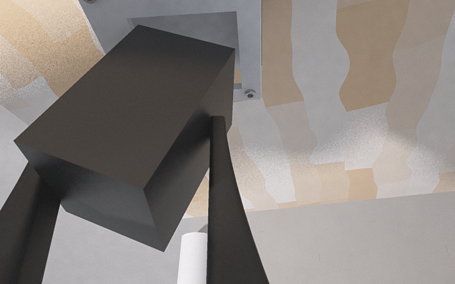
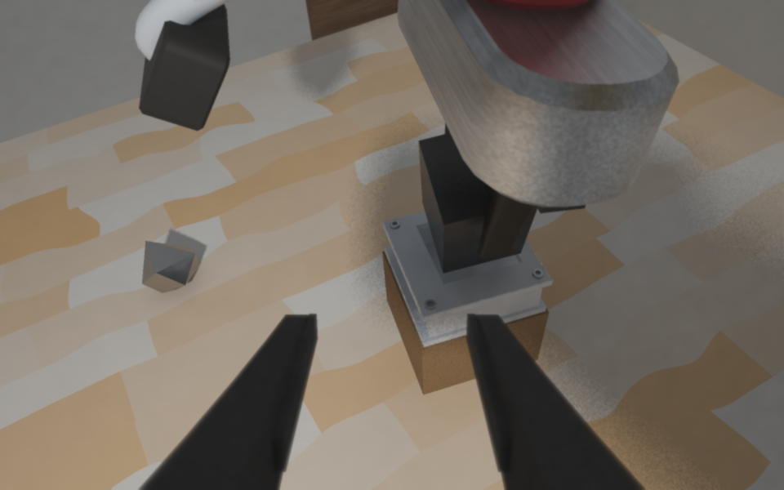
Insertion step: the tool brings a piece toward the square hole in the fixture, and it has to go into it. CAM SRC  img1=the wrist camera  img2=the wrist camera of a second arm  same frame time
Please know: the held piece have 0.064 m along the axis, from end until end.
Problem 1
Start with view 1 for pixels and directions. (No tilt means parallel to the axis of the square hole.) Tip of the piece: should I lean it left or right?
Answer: Left.
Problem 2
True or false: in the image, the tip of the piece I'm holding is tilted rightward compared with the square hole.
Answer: True
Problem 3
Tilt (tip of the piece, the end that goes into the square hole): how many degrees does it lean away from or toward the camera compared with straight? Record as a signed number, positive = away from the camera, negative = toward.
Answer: 3°
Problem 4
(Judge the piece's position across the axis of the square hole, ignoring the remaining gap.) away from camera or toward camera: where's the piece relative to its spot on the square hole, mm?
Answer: away from camera, 1.0 mm
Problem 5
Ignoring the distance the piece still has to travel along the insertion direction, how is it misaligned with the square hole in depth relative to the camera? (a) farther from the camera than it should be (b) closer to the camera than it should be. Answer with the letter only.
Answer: a
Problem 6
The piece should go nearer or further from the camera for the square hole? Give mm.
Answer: Nearer, 1.0 mm.
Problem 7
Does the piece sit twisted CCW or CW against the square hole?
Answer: It sits twisted 5° CW.
